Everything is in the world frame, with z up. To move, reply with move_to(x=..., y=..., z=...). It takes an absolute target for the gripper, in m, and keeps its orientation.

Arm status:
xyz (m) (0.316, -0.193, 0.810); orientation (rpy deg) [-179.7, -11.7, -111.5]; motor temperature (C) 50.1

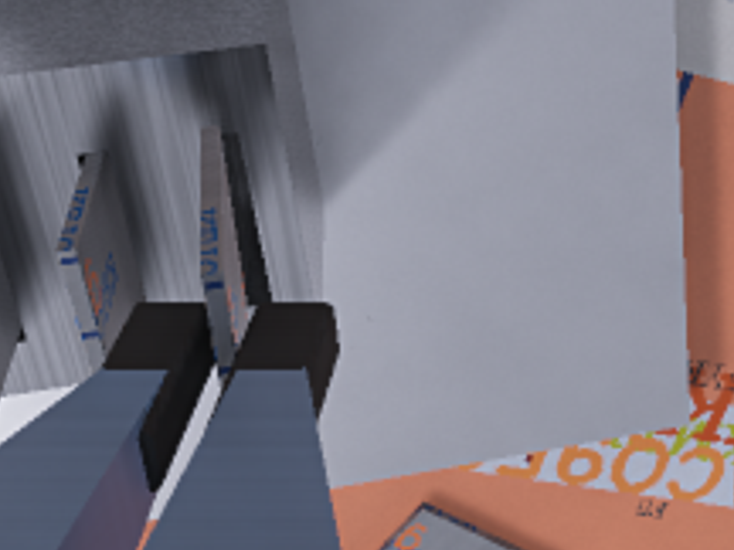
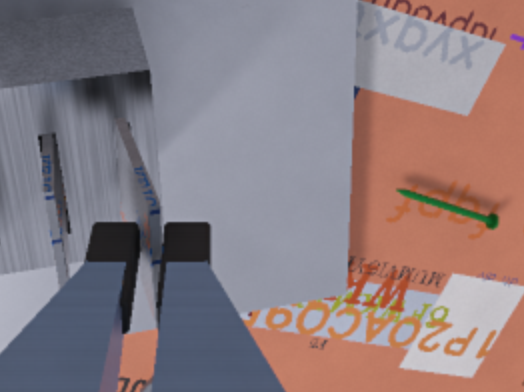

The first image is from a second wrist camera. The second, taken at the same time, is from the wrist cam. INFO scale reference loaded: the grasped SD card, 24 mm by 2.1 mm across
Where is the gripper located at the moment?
(0.316, -0.193, 0.810)
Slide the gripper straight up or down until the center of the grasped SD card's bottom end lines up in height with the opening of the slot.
move_to(x=0.316, y=-0.193, z=0.805)
